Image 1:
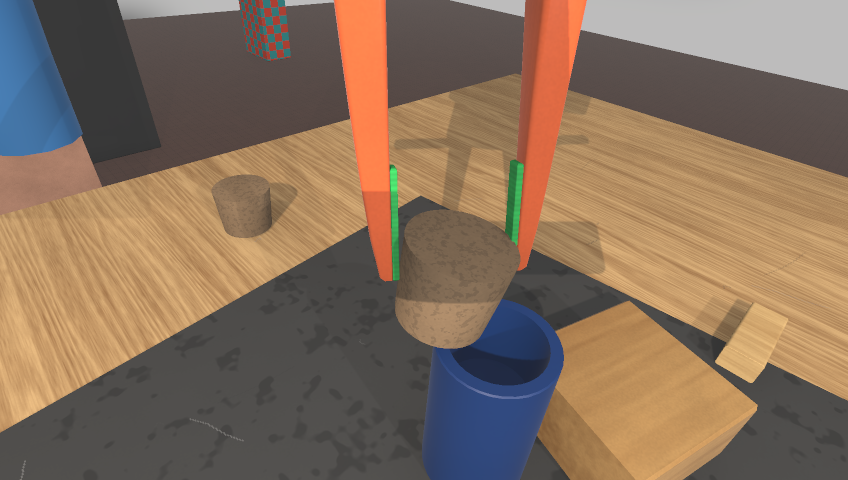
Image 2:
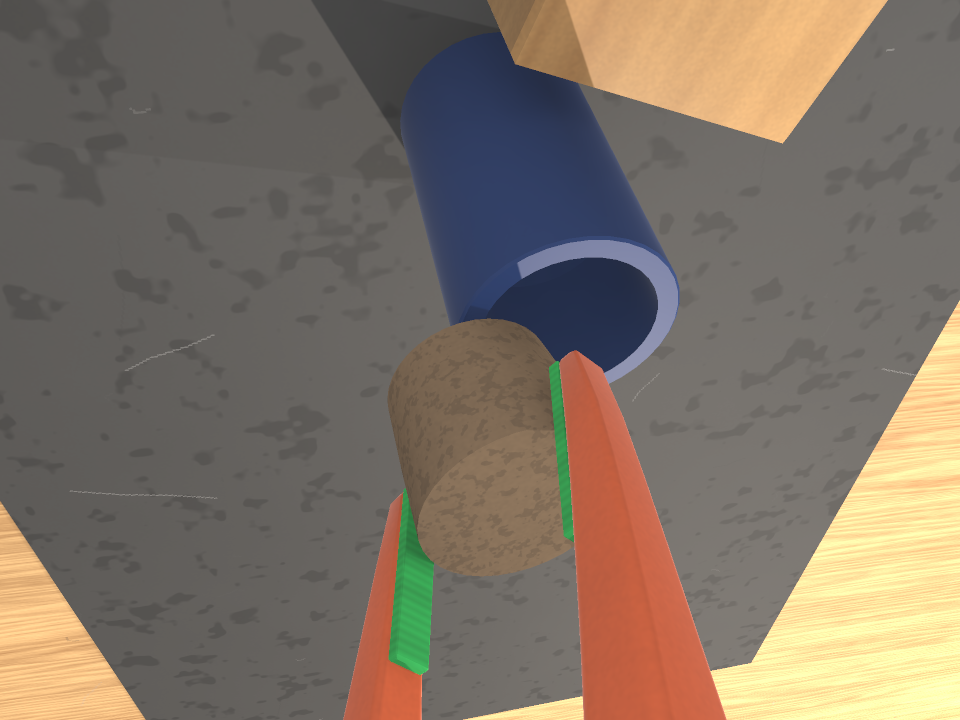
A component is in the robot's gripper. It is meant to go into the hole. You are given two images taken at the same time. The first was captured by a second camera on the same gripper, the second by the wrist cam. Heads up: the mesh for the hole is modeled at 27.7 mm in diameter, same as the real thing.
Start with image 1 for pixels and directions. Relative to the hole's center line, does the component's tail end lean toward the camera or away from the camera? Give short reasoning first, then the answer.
Leading end at (440,312)
20 mm back along its center line: (458,255)
If it were straight, that would be at (446,255)
The difference has a component of 2.3 px away from the camera
At about 2.49 px/mm, that's 2.3 / 2.49 = 0.9 mm
Its tail end leans asin(0.9 / 20) = 3° that way, so its leading end points toward the camera
Final answer: away
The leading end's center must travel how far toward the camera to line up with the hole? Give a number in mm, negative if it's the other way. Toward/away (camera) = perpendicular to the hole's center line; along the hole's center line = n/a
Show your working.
Image 1: leading end at (440,312), hole at (498,341)
Image 2: leading end at (469,385), hole at (569,327)
Let g be the gap along the axis, d the offset away from image 1's camera, and s the offset to the right in image 1
s ≈ -16.8 mm
In image 1 it looks 3.4 mm out along the axis: 0.68 g + 0.73 d + 0.07 s = 3.4
In image 2 it looks 2.9 mm out along the axis: 0.76 g - 0.65 d - 0.09 s = 2.9
Solving: g = 4.0 mm, d = 2.5 mm
Final answer: 2.5
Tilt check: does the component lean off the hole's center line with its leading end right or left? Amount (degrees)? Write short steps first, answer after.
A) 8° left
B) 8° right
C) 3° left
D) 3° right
Leading end at (440,312)
20 mm back along its center line: (458,255)
If it were straight, that would be at (446,255)
The difference has a component of 11.5 px right
At about 4.04 px/mm, that's 11.5 / 4.04 = 2.8 mm
Its tail end leans asin(2.8 / 20) = 8° that way, so its leading end points left
Final answer: A
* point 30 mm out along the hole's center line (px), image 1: (519,254)
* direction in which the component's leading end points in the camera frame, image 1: [-0.21, 0.80, 0.57]
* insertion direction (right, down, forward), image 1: [-0.06, 0.80, 0.59]
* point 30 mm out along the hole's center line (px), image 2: (631,490)
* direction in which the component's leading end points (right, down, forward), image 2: [-0.30, -0.64, 0.71]
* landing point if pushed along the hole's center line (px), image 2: (464,366)
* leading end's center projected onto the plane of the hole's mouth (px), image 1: (439,322)
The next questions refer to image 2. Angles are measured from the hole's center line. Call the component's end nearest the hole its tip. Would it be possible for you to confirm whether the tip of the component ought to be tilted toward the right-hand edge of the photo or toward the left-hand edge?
It ought to be tilted toward the right-hand edge.
